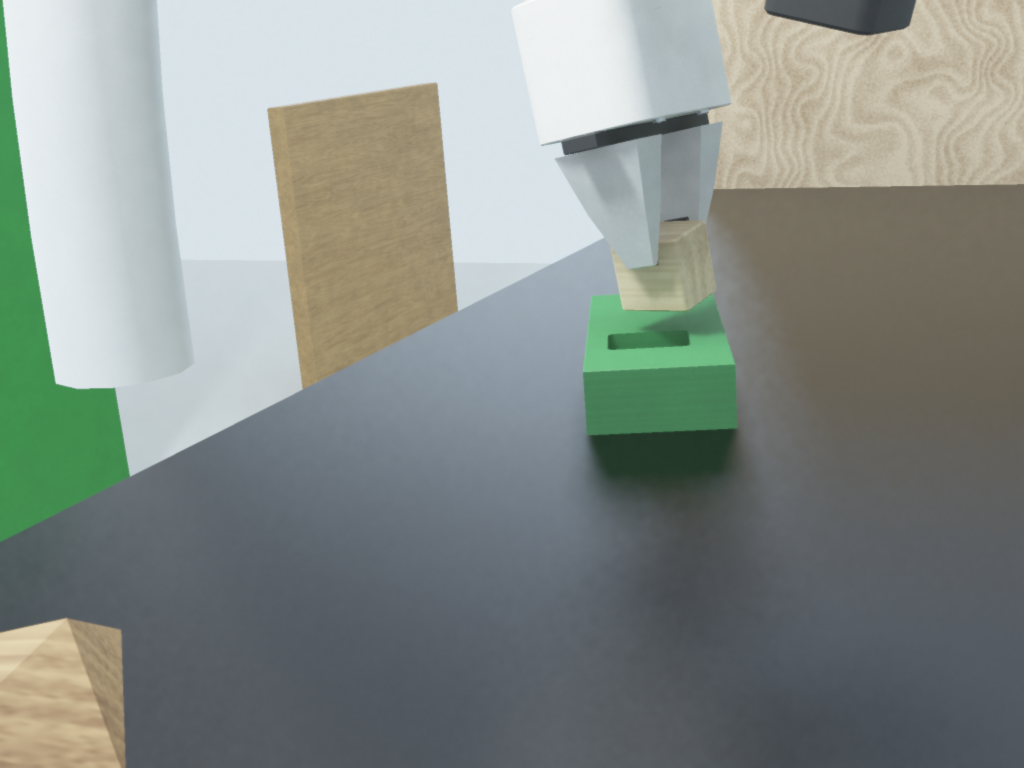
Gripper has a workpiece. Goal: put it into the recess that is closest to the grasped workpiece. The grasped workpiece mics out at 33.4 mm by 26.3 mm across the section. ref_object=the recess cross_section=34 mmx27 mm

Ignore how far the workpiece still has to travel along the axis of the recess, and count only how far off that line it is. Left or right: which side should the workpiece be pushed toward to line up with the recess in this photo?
left

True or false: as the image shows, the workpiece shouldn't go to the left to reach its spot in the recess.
False

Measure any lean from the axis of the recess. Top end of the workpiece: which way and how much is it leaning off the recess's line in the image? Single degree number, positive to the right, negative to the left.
-7.8°

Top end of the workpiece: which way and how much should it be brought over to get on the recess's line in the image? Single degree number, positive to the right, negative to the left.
7.8°

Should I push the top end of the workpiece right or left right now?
Right

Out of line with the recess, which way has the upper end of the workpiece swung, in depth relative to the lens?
Toward the lens

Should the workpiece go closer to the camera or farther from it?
Closer
